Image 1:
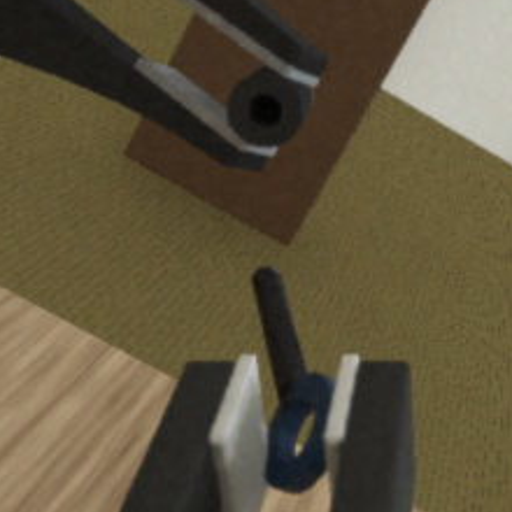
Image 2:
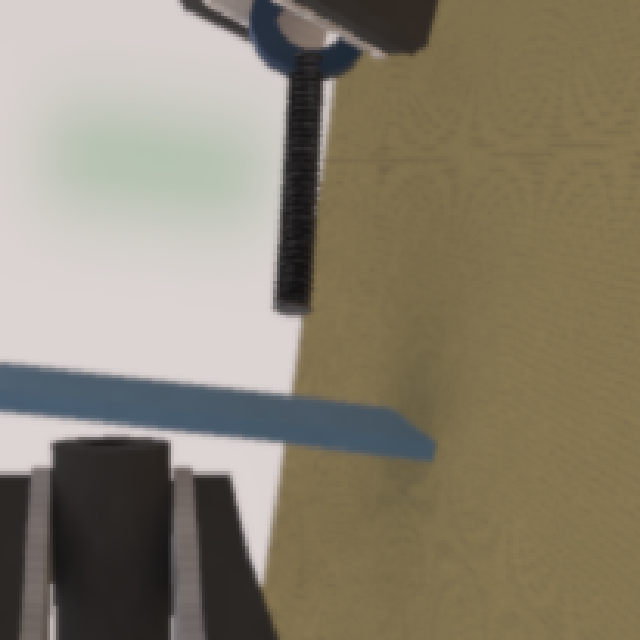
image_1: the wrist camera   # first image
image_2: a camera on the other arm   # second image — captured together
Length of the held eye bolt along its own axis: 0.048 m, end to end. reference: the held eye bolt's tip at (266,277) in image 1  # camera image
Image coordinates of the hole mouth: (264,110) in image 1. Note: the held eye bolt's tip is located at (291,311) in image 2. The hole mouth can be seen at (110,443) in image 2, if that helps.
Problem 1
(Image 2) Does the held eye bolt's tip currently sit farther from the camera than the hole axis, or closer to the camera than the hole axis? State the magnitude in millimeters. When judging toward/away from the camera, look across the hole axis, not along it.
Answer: 16 mm farther
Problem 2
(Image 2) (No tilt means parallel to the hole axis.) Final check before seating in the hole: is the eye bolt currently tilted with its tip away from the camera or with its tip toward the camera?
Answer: It is tilted with its tip 20° toward the camera.
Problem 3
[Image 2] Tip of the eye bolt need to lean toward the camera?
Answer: No
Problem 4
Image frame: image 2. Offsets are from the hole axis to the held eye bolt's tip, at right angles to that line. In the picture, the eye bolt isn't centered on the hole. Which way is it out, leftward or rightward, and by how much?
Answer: Rightward, 21 mm
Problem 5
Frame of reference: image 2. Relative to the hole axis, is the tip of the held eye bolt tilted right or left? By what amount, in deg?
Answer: 5° left
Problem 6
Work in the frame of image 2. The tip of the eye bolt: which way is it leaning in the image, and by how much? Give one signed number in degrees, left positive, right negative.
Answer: 5°
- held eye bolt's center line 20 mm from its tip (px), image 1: (283,346)
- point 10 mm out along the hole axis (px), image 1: (258,117)
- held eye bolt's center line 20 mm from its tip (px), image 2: (301,161)
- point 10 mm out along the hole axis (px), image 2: (109,351)
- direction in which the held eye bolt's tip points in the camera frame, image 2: [-0.10, 0.98, -0.16]
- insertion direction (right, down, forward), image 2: [0.01, 0.98, 0.18]
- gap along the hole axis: 14 mm
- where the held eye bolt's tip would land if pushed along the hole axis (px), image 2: (291,426)
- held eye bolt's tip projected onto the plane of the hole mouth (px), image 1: (274,256)
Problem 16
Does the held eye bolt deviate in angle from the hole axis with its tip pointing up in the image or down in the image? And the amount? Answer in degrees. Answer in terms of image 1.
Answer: 16° up
